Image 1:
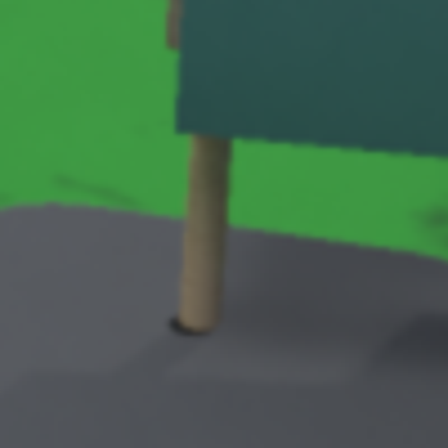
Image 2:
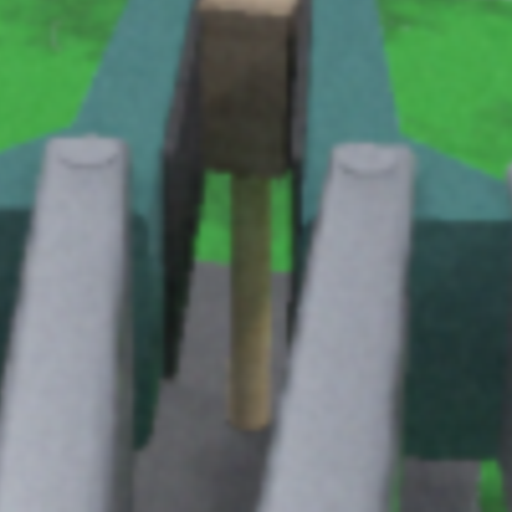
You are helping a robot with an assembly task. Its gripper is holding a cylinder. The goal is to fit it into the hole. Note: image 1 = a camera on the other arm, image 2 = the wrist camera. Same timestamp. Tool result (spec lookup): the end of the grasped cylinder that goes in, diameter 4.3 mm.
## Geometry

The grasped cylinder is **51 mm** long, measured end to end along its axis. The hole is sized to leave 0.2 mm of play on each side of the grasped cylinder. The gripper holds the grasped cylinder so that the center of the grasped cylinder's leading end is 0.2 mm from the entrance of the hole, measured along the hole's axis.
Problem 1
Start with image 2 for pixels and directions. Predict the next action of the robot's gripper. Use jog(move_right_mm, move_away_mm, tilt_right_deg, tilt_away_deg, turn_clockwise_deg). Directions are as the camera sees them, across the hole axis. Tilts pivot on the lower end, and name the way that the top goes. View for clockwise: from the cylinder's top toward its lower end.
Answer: jog(-0.1, 1.0, 2, 0, 0)
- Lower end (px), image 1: (200, 324)
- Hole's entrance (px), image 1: (190, 325)
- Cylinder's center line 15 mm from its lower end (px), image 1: (208, 193)
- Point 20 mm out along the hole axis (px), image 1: (203, 148)
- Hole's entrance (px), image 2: (248, 418)
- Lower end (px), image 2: (248, 422)
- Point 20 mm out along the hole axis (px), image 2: (255, 257)
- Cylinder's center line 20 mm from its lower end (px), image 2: (250, 260)
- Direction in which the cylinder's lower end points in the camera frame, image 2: [-0.02, 0.94, 0.35]
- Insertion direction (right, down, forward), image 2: [-0.05, 0.93, 0.36]
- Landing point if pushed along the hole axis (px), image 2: (248, 423)
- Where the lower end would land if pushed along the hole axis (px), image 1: (200, 325)
